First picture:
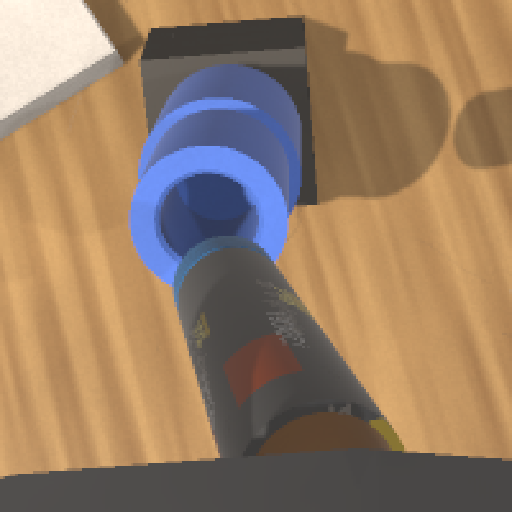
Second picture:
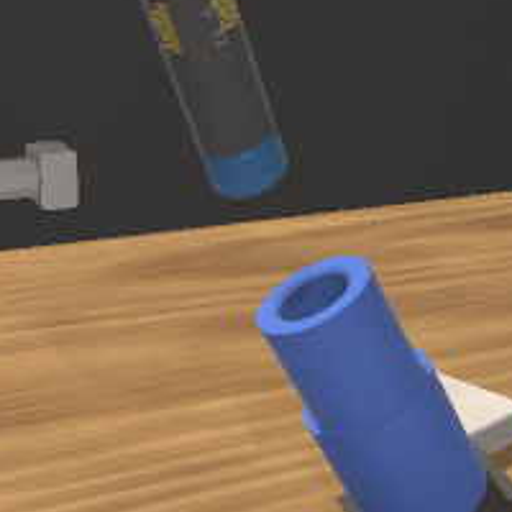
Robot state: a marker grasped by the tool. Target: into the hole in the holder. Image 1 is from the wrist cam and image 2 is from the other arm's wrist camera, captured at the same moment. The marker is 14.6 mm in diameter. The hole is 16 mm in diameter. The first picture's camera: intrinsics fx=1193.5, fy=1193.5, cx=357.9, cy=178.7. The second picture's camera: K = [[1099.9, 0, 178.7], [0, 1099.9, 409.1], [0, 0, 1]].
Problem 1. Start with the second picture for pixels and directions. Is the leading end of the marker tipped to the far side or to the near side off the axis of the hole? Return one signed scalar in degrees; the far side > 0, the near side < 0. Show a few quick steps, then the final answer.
If it were straight, the marker would be seen about 70° from end-on
It's seen about 61° from end-on
Its back end leans 70 - 61 = 9° to the near side, so its leading end points to the far side
=> 9
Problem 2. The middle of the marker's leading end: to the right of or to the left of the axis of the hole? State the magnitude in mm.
Right, 0.7 mm
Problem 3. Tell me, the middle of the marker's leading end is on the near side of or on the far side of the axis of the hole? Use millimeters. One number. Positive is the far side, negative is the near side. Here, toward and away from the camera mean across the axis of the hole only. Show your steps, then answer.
The second picture: leading end at [251, 178], hole at [312, 294]
The first picture: leading end at [225, 285], hole at [208, 221]
Let g be the gap along the axis, d the offset away from the second picture's camera, and s the offset to the right in the second picture
s ≈ 0.7 mm
In the second picture it looks 24.5 mm out along the axis: 0.9 g + 0.44 d = 24.5
In the first picture it looks 4.3 mm across the axis (right is positive): -0.98 d - 0.21 s = 4.3
Solving: g = 29.4 mm, d = -4.5 mm
=> -4.5
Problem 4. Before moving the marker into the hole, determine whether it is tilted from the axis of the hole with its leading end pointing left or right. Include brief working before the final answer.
Leading end at [251, 178]
30 mm back along its center line: [199, 31]
If it were straight, that would be at [172, 35]
The difference has a component of 25.1 px right
At about 5.87 px/mm, that's 25.1 / 5.87 = 4.3 mm
Its back end leans asin(4.3 / 30) = 8° that way, so its leading end points left
=> Left
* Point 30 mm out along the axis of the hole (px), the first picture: [191, 289]
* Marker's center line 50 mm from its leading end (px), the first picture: [281, 401]
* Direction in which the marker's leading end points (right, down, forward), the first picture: [-0.22, -0.14, 0.97]
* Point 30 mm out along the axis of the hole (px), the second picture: [243, 171]
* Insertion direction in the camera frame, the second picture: [0.49, 0.73, 0.47]
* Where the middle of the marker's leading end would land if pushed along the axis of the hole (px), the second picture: [320, 301]
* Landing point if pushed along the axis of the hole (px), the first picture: [237, 219]
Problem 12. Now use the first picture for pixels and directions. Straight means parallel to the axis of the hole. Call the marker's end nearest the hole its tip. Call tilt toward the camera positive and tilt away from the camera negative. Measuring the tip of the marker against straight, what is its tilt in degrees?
-10°
